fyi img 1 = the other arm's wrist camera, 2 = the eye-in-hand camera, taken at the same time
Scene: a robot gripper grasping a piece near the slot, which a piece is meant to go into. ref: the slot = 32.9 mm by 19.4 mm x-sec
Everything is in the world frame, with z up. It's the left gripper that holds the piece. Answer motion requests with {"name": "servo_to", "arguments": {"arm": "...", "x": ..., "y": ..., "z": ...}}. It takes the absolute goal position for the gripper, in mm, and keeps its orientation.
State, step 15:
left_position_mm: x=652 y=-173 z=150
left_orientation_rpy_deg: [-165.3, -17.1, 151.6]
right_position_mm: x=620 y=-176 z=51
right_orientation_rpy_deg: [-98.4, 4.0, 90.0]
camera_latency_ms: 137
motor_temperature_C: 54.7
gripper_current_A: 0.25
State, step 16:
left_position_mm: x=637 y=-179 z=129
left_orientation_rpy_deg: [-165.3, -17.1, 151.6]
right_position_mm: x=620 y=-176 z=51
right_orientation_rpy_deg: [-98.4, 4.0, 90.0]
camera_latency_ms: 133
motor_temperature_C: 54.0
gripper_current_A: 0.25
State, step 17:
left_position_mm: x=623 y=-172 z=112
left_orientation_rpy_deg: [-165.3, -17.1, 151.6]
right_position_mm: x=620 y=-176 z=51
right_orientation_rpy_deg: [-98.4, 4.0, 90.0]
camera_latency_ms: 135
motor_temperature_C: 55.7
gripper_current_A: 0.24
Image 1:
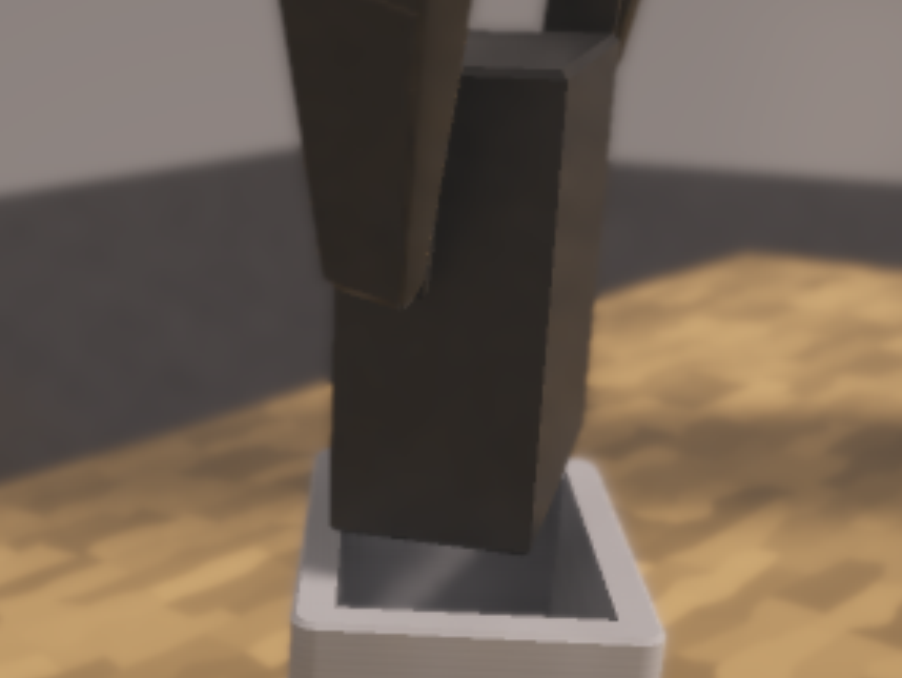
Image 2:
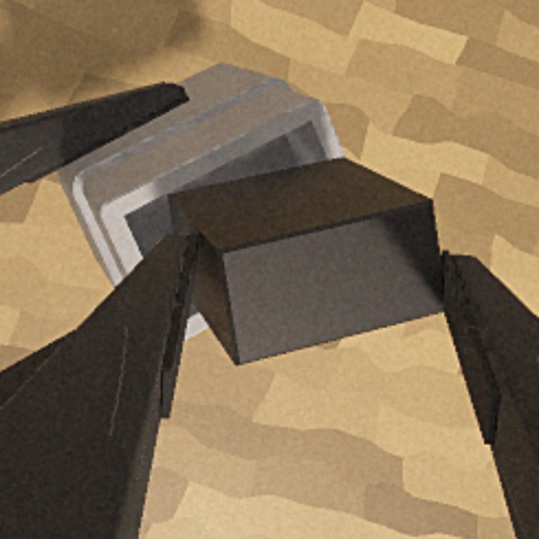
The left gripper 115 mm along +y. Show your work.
Now at x=623 y=-172 z=112
Move by x=0 y=115 z=0
x: 623 + 0 = 623
y: -172 + 115 = -57
z: 112 + 0 = 112
Answer: {"name": "servo_to", "arguments": {"arm": "left", "x": 623, "y": -57, "z": 112}}
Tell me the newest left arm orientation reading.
[-165.3, -17.1, 151.6]
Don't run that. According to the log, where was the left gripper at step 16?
x=637 y=-179 z=129
